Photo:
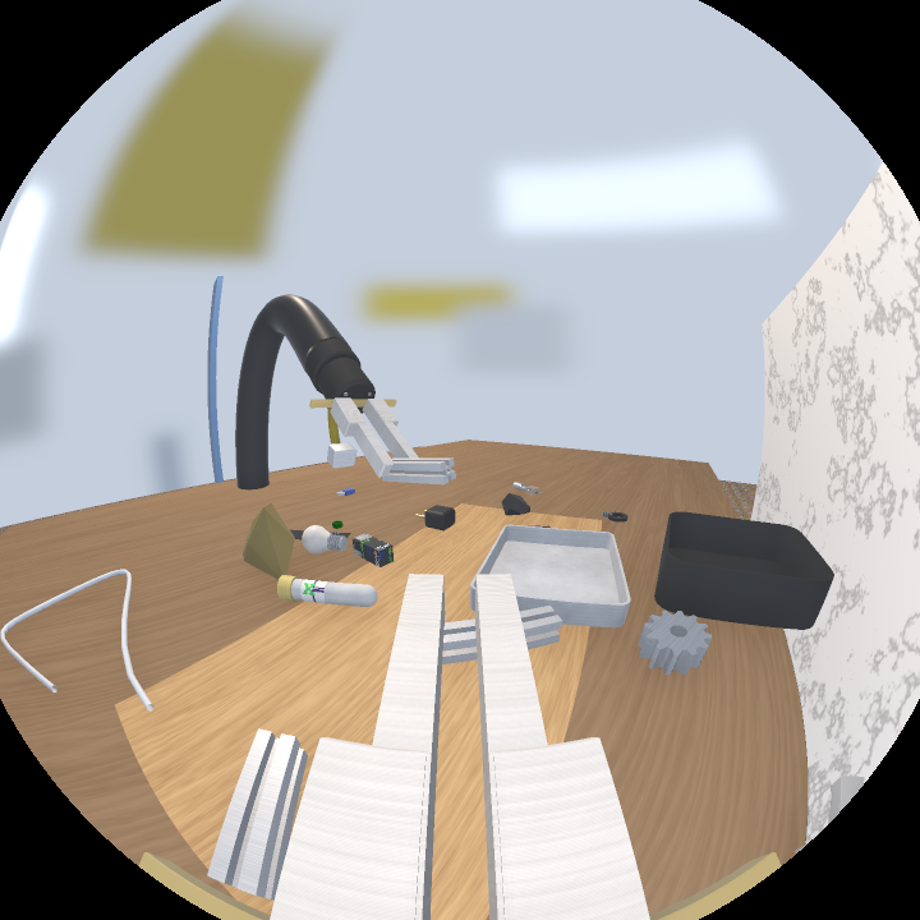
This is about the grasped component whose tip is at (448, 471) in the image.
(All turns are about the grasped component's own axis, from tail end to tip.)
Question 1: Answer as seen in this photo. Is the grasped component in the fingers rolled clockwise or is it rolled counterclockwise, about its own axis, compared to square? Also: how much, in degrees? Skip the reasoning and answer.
9 deg counterclockwise
